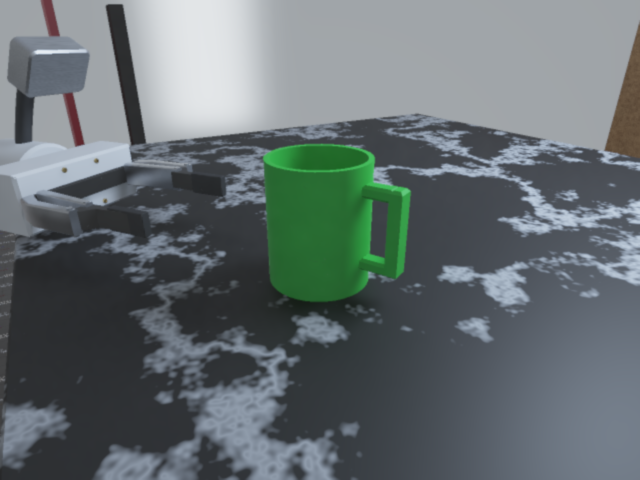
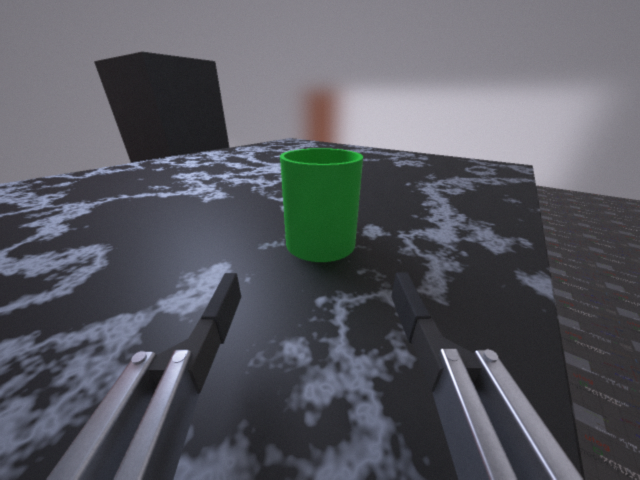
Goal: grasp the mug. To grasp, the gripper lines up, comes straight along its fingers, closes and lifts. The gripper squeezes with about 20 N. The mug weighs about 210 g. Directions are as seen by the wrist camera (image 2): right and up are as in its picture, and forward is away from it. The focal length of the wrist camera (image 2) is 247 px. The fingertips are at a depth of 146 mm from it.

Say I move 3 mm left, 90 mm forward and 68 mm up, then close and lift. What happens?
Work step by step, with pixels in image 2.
Open fingertips: (267, 196) and (362, 196)
Their height above the table: 54 mm
Way in: clear.
The fingers overlap it by 32 mm from their tips.
Width at the pads: 71 mm
Once gripped, the pads press on it about 10° from head-on.
Weight: about 210 g
Center of mass: (322, 206)
The pads can hold that.
Answer: It's held firmly, and lifts cleanly.

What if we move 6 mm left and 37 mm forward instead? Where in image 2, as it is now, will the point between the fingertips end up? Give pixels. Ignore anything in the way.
(309, 276)

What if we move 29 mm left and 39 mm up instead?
(267, 219)

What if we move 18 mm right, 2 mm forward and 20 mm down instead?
(346, 318)

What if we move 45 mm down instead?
(316, 361)

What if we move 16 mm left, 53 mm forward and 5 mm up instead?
(297, 266)

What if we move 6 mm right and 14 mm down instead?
(327, 309)

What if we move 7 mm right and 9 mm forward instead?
(328, 282)
